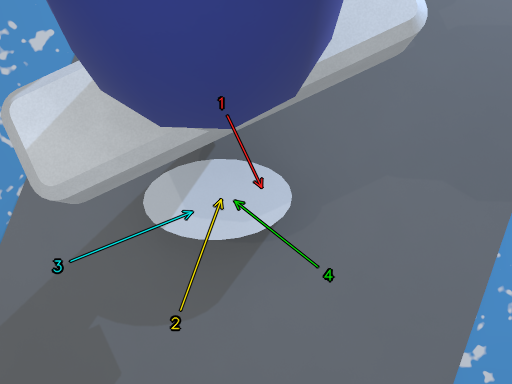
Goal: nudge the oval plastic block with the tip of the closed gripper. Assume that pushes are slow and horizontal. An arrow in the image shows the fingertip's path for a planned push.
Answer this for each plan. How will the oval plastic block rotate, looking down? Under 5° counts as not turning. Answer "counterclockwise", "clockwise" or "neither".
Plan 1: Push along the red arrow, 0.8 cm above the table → clockwise
